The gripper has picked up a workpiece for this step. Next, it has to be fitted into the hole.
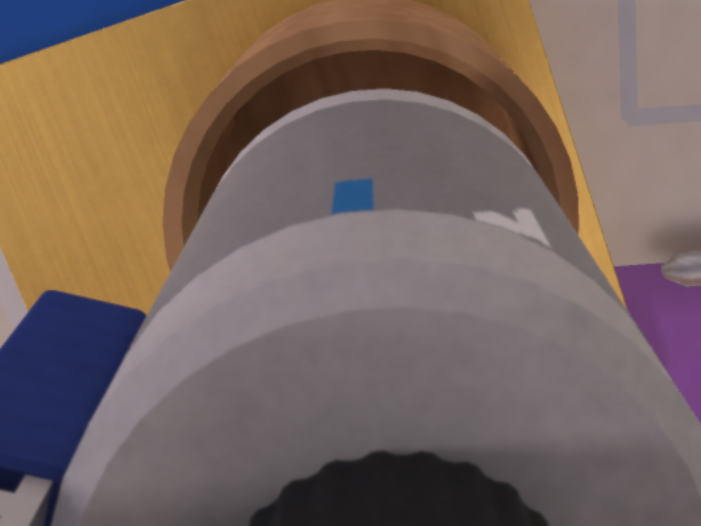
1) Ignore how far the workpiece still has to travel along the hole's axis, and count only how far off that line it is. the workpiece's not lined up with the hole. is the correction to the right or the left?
to the left
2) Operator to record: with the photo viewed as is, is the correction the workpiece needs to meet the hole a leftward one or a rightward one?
Leftward
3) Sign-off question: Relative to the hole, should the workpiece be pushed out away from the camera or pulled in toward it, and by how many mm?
In toward the camera, 0.8 mm
